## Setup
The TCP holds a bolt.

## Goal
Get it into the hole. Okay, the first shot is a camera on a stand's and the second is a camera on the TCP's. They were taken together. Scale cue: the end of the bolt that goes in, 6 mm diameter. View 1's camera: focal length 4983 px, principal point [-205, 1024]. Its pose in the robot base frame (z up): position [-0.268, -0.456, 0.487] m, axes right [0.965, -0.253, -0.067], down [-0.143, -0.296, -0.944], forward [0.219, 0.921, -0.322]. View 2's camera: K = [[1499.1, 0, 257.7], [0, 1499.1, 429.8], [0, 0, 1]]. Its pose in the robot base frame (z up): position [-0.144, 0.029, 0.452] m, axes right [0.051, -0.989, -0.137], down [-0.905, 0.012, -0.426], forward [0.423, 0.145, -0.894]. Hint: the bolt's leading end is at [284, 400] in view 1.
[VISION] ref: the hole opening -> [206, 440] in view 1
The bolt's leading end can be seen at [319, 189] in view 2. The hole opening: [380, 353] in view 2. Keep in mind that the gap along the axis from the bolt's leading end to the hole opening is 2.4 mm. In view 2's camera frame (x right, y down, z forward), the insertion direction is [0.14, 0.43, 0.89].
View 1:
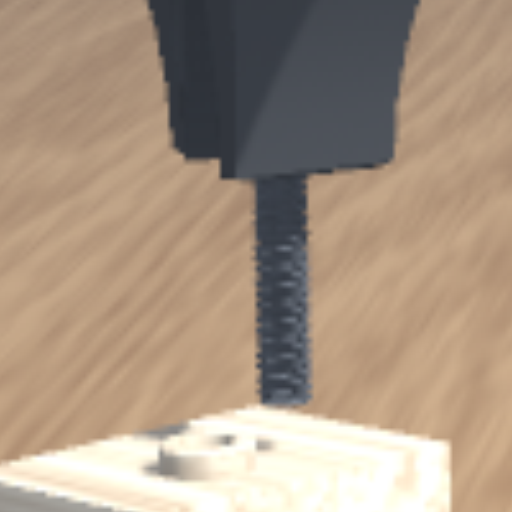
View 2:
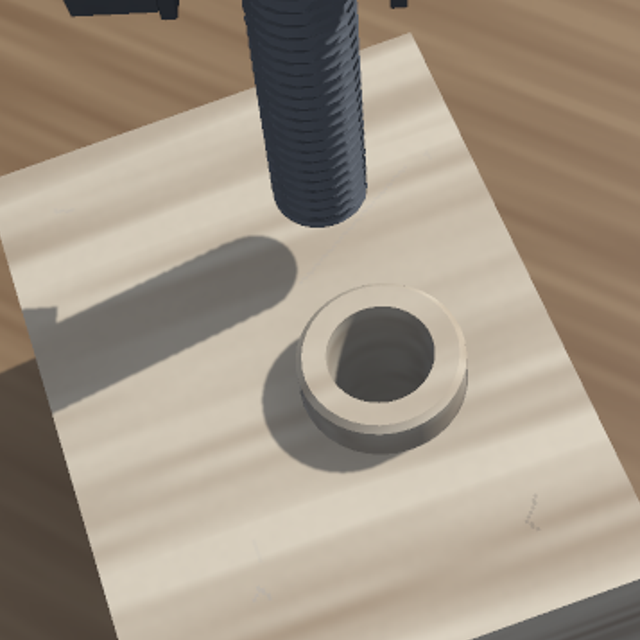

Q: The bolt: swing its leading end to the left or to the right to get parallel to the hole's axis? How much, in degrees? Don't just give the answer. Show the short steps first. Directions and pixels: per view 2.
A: Leading end at [319, 189]
10 mm back along its center line: [308, 86]
If it were straight, that would be at [301, 86]
The difference has a component of 7.0 px to the right
At about 18.09 px/mm, that's 7.0 / 18.09 = 0.4 mm
Its rear end leans asin(0.4 / 10) = 2° that way, so its leading end points to the left
=> right, 2°
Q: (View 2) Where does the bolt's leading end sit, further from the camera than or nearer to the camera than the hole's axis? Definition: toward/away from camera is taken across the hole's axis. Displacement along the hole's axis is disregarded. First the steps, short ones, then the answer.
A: View 2: leading end at [319, 189], hole at [380, 353]
View 1: leading end at [284, 400], hole at [206, 440]
Let g be the gap along the axis, d the offset away from view 2's camera, and s the offset to the right in view 2
s ≈ -2.0 mm
In view 2 it looks 10.5 mm out along the axis: 0.48 g + 0.88 d + 0.02 s = 10.5
In view 1 it looks 3.8 mm out along the axis: 0.98 g + 0.1 d - 0.19 s = 3.8
Solving: g = 2.4 mm, d = 10.7 mm
=> further
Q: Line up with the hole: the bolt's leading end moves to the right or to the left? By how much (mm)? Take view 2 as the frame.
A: right, 2.0 mm
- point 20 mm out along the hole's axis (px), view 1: [198, 252]
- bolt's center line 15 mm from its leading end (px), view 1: [281, 261]
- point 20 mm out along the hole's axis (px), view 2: [353, 155]
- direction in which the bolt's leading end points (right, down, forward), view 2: [0.10, 0.43, 0.90]
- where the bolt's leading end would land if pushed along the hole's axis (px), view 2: [323, 211]
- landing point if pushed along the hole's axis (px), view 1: [285, 423]
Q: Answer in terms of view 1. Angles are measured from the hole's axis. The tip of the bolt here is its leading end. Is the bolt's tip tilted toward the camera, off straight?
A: No.
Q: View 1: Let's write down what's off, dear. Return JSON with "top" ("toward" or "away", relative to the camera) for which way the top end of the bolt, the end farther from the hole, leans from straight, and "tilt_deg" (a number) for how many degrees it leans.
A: {"top": "toward", "tilt_deg": 2}
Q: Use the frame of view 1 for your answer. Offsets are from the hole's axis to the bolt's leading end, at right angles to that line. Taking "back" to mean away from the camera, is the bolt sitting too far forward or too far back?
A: too far back
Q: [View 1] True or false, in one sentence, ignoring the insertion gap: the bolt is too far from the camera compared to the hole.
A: True, it is too far from the camera.
